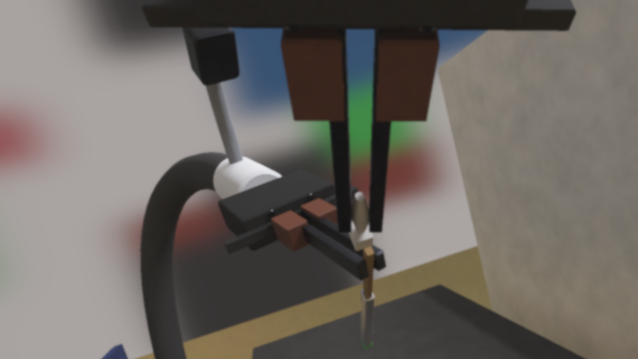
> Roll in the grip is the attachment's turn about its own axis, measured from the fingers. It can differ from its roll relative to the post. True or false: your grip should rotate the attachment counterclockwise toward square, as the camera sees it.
False
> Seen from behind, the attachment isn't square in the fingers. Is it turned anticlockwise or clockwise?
anticlockwise
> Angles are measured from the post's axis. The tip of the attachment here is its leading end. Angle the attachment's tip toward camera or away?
toward
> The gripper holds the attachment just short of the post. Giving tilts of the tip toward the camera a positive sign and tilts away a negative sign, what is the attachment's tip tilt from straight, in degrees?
-5°
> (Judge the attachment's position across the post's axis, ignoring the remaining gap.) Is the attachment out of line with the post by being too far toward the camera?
Yes
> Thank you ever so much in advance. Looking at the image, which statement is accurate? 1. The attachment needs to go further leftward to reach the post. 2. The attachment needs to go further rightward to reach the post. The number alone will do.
2
